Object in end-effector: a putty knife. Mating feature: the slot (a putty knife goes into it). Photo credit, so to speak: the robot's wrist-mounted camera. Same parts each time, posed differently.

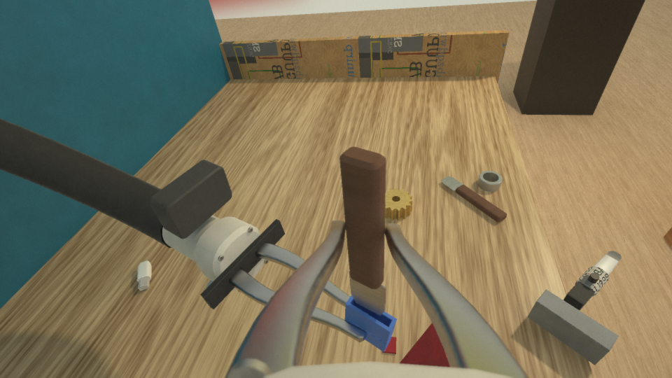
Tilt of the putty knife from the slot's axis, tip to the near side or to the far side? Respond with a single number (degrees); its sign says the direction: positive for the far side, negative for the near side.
-5

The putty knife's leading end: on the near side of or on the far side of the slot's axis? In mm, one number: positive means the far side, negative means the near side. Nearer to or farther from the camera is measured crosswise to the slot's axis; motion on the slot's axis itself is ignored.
0.6

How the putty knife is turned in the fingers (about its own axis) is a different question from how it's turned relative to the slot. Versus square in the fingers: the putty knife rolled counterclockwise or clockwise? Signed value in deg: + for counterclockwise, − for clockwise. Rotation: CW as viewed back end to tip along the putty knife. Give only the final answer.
-29
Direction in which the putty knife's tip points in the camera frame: [0.08, 0.77, 0.63]

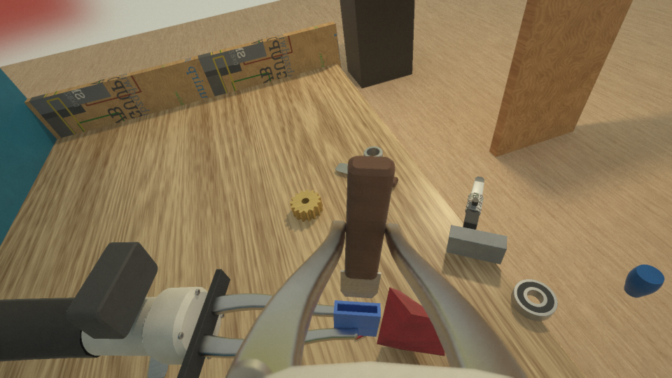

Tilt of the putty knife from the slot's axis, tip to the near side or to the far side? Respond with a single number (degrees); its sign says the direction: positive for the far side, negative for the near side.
0

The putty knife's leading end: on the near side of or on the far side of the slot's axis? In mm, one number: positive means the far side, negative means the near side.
0.0

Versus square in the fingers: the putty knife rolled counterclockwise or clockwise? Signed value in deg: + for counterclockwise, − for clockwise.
0
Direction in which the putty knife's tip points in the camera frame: [0.00, 0.70, 0.72]

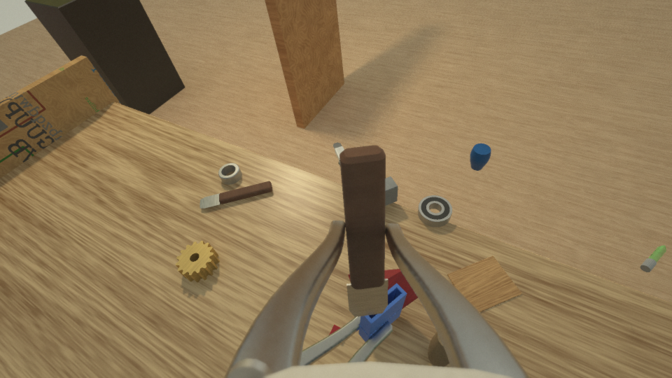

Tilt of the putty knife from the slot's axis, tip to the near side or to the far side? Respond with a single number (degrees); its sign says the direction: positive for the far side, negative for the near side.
-8

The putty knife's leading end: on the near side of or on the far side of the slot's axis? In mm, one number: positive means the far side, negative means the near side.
-12.1

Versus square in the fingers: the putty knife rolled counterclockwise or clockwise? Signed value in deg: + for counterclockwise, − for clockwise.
10
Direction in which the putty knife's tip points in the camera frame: [0.08, 0.81, 0.59]

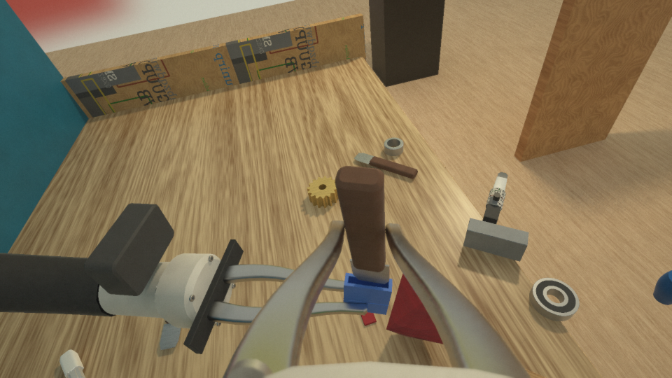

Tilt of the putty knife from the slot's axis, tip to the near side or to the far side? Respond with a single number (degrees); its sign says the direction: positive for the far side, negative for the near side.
10

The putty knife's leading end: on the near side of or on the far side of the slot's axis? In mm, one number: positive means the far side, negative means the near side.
-0.1

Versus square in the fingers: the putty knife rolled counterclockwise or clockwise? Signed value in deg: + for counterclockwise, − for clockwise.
-8
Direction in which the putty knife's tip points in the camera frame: [0.13, 0.58, 0.80]
